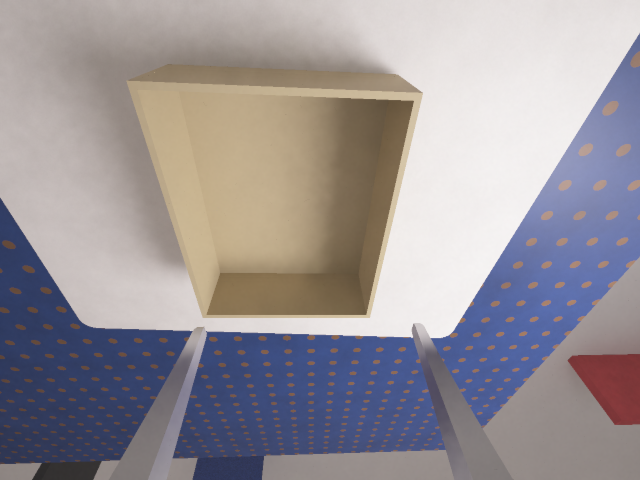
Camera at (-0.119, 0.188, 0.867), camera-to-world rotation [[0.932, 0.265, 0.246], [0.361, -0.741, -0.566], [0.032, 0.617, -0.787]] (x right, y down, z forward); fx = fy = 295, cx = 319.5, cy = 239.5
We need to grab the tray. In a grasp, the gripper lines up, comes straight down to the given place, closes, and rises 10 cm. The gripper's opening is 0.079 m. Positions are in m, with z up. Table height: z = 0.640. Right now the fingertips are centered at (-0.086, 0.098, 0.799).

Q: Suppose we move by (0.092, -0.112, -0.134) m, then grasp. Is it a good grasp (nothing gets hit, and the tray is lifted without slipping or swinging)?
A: No.
